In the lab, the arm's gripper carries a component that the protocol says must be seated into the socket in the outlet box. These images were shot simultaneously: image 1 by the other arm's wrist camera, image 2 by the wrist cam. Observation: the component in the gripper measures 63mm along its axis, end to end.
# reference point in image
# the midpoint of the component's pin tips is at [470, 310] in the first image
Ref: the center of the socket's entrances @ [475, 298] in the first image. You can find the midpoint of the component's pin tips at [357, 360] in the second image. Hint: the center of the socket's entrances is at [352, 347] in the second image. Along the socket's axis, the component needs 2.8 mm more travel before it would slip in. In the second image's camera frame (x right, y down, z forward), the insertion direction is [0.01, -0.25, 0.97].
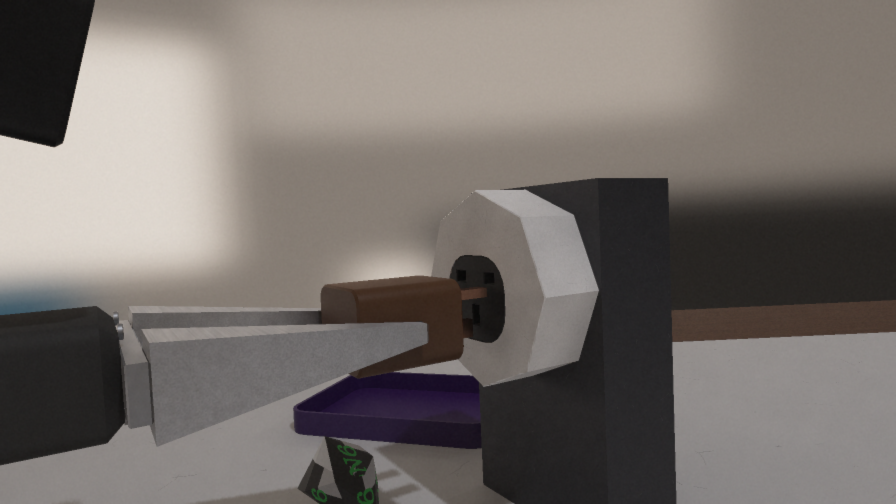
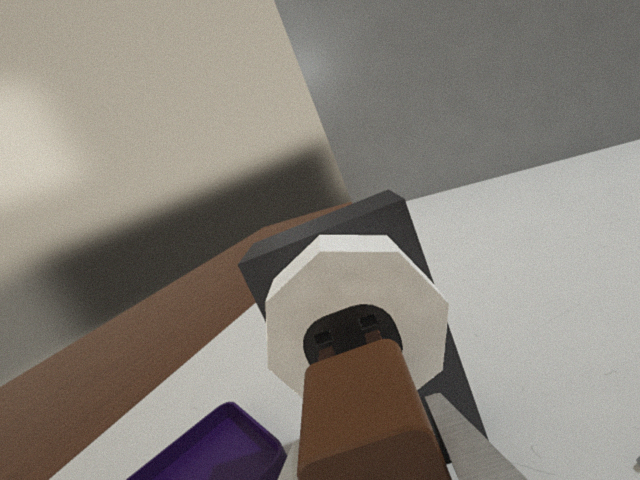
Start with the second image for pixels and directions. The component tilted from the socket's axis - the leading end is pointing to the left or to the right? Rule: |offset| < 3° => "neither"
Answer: neither
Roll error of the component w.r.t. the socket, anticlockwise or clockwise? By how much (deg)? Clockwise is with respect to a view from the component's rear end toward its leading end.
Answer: 0°
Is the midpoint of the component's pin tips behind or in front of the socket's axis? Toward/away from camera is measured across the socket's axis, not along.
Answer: Behind
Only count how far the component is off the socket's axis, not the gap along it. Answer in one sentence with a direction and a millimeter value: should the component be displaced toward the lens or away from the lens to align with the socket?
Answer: It should be displaced 5.3 mm toward the lens.
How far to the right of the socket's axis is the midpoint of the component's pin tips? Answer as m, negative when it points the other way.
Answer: 0.0010
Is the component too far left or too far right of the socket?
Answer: right
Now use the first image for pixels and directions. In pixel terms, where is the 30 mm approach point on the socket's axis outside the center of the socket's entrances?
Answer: [417, 305]
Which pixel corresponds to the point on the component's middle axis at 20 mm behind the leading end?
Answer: [432, 316]
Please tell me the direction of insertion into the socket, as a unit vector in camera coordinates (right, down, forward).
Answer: [0.85, -0.06, 0.52]
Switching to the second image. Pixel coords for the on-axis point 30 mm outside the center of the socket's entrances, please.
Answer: [359, 390]
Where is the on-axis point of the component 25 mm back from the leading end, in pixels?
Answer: [363, 398]
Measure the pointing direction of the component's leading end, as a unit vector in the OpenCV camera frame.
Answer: [0.01, -0.25, 0.97]
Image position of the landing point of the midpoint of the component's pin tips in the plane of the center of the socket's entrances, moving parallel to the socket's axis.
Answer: [356, 357]
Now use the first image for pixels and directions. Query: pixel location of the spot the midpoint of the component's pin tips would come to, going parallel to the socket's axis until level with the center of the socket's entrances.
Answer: [475, 309]
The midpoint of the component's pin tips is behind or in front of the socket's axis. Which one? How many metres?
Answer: 0.0011 m behind
